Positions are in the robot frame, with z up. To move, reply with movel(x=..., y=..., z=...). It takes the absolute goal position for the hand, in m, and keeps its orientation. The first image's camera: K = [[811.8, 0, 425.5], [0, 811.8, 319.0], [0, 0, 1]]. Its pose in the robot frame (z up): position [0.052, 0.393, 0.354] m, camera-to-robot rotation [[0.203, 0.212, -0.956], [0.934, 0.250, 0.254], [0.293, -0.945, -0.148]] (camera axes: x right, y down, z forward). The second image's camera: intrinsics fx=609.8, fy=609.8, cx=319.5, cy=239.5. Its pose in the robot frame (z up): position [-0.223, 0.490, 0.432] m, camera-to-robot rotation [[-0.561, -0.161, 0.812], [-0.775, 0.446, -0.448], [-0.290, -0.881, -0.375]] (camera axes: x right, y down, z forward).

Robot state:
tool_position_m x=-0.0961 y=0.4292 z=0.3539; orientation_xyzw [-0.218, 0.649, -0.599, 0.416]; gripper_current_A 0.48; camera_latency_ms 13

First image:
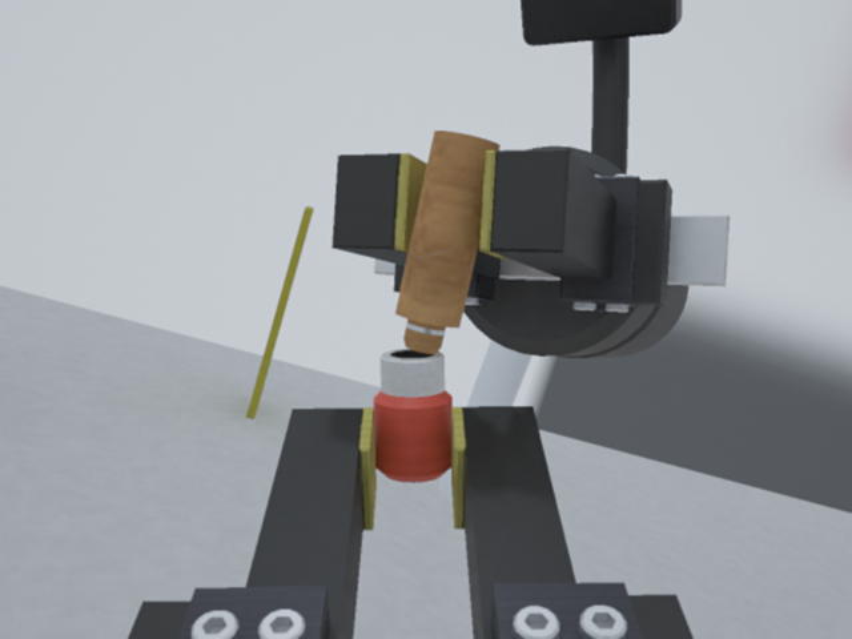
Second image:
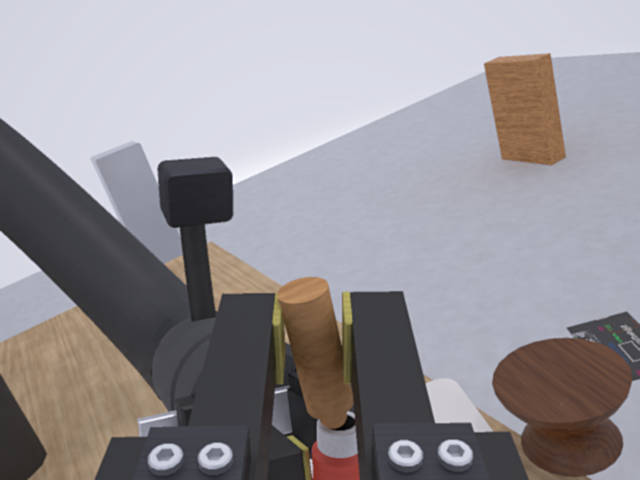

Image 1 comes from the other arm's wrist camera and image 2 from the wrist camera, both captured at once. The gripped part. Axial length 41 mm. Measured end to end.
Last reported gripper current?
0.48 A

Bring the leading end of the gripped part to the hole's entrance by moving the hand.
movel(x=-0.0964, y=0.4279, z=0.3526)

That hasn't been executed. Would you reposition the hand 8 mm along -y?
movel(x=-0.0961, y=0.4212, z=0.3539)
